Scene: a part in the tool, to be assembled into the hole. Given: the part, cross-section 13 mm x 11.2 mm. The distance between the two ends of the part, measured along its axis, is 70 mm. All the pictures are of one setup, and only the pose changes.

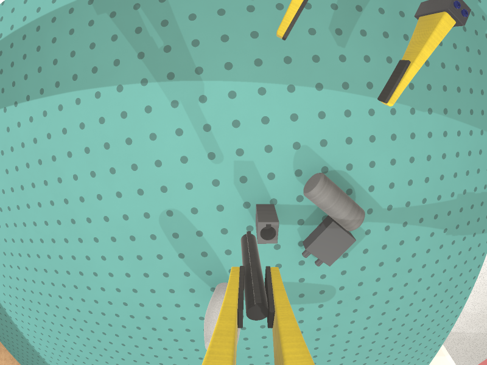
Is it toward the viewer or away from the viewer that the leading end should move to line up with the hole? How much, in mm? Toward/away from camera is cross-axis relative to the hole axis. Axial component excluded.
Away, 2.2 mm

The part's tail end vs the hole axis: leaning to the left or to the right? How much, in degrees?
Right, 3°

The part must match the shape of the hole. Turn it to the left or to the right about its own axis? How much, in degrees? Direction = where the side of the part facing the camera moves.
0°

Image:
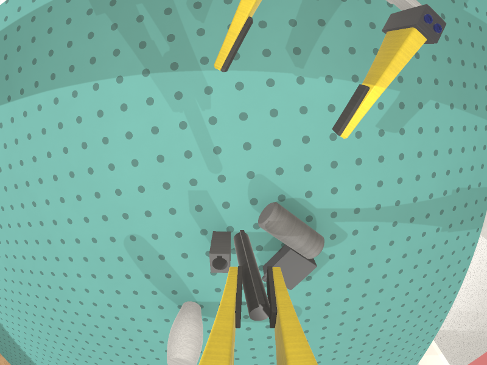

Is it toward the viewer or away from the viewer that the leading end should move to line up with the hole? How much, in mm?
Away, 25.9 mm

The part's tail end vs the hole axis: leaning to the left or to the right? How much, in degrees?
Right, 7°

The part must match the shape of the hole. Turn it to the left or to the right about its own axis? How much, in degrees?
Left, 4°

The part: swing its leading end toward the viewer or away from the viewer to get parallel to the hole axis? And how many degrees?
Away, 1°

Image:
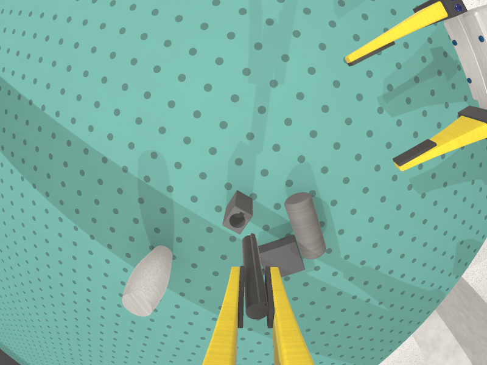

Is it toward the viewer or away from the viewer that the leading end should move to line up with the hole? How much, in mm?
Toward, 10.1 mm

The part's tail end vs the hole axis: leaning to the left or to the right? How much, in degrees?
Right, 3°

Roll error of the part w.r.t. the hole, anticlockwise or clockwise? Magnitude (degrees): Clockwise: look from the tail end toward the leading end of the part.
Anticlockwise, 11°

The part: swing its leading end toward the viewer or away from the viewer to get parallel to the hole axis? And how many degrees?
Toward, 3°

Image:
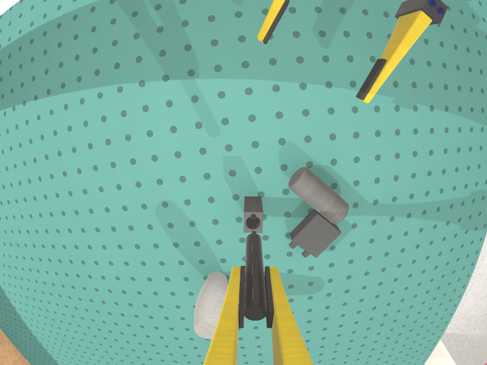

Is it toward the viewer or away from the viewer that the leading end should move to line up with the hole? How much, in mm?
0.0 mm

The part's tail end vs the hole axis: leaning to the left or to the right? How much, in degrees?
0°

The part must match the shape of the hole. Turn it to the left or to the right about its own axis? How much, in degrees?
0°

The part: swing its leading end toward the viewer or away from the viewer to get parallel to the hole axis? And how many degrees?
0°

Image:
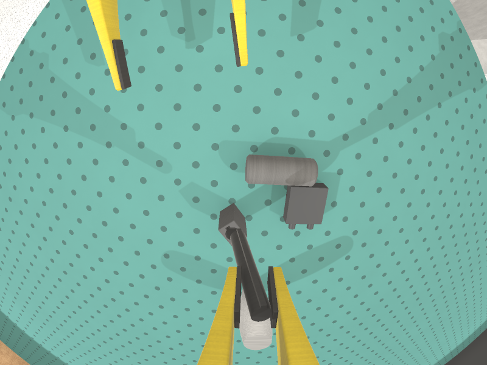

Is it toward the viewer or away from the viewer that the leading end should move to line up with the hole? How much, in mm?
Away, 11.0 mm

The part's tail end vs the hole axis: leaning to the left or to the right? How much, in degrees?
Right, 8°

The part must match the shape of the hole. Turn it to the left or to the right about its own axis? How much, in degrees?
Left, 40°

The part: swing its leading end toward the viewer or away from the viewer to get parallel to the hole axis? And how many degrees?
Away, 3°
